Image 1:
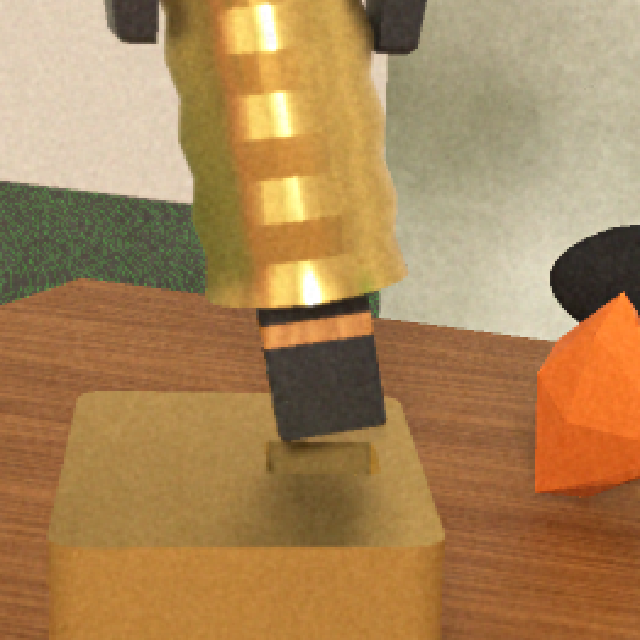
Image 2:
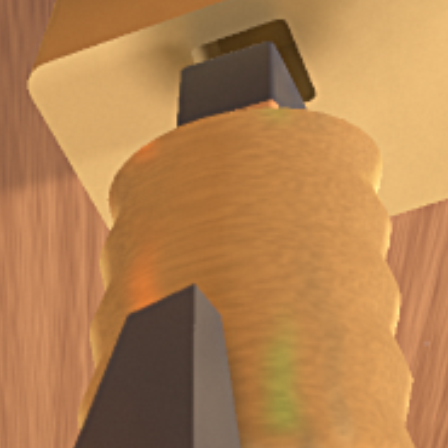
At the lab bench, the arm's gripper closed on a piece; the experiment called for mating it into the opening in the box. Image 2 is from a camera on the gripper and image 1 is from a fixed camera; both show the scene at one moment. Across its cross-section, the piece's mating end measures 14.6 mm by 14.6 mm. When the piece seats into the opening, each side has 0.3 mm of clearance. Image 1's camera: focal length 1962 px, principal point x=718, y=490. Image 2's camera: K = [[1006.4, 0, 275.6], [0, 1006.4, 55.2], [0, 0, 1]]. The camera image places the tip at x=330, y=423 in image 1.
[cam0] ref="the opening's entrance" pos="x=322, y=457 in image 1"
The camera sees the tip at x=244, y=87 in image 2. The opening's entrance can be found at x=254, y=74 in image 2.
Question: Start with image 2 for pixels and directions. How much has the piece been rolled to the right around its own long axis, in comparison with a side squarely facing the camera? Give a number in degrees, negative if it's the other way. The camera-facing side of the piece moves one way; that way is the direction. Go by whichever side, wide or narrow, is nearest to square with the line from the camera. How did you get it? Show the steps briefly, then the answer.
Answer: Across its tip, its midline runs from x=201, y=100 to x=288, y=73
Square to the camera, that would run from x=197, y=86 to x=291, y=87
So it's rolled about 23° to the left
Answer: -23

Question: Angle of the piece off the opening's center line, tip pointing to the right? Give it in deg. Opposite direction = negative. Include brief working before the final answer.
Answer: Tip at x=244, y=87
50 mm back along its center line: x=242, y=391
If it were straight, that would be at x=248, y=335
The difference has a component of 7.7 px to the left
At about 9.27 px/mm, that's 7.7 / 9.27 = 0.8 mm
Its tail end leans asin(0.8 / 50) = 1° that way, so its tip points to the right
Answer: 1

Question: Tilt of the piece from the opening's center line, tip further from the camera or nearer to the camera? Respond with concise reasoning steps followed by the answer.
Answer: Tip at x=244, y=87
50 mm back along its center line: x=242, y=391
If it were straight, that would be at x=248, y=335
The difference has a component of 62.6 px further from the camera
At about 6.65 px/mm, that's 62.6 / 6.65 = 9.4 mm
Its tail end leans asin(9.4 / 50) = 11° that way, so its tip points nearer to the camera
Answer: nearer
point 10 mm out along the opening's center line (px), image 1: x=323, y=388
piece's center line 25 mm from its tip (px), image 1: x=301, y=245
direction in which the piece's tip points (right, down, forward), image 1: [0.10, 0.96, 0.27]
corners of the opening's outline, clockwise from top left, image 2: x=188, y=49, x=284, y=16, x=318, y=98, x=226, y=128
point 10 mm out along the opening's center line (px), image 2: x=255, y=109
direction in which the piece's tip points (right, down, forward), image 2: [-0.02, -0.65, 0.76]
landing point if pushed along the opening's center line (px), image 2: x=244, y=71
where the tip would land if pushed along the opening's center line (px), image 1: x=329, y=454

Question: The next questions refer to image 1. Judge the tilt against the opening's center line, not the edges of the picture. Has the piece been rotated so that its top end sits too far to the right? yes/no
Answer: no

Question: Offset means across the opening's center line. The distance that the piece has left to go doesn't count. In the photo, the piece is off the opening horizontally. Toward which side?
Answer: The right side

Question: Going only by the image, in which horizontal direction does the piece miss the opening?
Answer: Rightward
